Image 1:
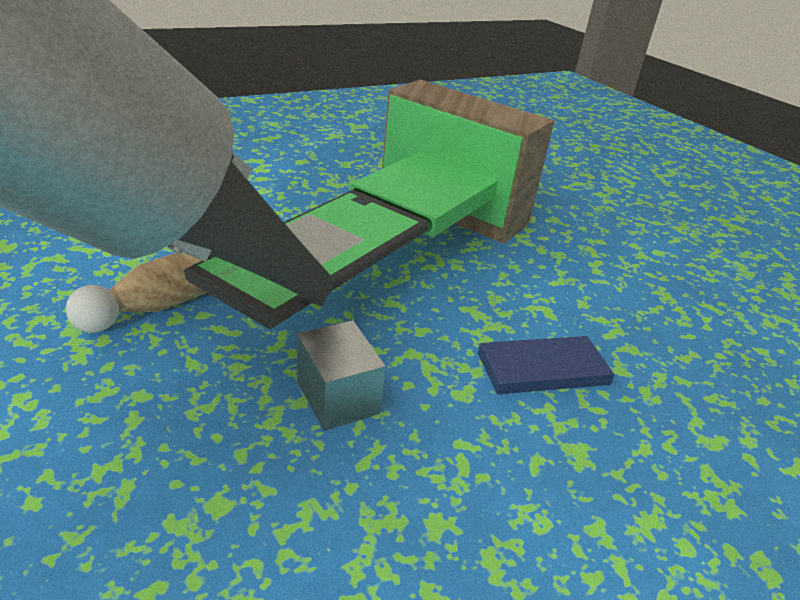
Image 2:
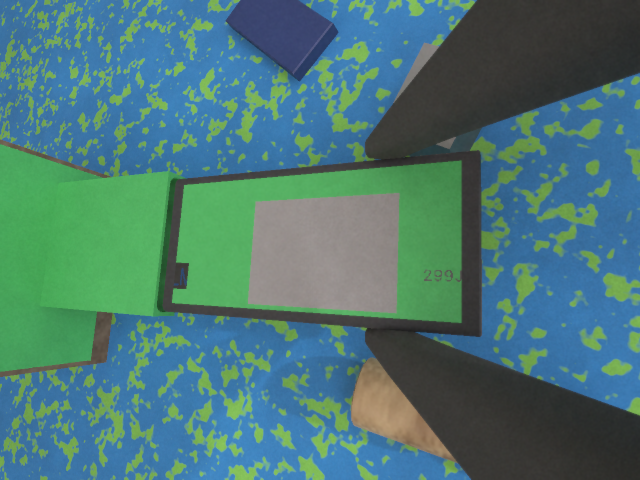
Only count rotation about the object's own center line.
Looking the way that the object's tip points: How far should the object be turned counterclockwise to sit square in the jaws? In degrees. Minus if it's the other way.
9
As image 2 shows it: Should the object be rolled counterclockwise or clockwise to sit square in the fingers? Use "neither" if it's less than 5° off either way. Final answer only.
Counterclockwise
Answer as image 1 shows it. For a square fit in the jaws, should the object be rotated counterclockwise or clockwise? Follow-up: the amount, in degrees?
Counterclockwise, 9°
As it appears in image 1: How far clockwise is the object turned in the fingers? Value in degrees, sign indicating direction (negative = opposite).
9
